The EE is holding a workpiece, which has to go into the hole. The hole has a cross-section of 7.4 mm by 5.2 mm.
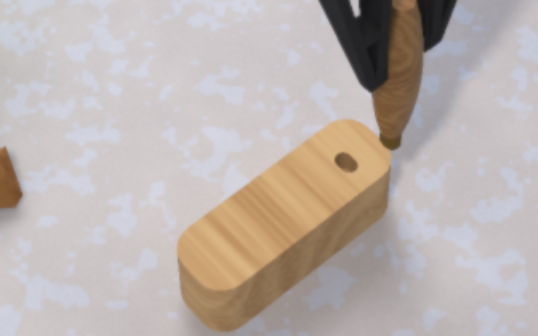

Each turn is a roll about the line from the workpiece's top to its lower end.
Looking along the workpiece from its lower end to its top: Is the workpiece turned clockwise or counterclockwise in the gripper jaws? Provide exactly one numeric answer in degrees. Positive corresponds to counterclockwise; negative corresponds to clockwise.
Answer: -14
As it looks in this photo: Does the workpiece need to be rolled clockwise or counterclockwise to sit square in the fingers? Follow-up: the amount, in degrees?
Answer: Clockwise, 14°
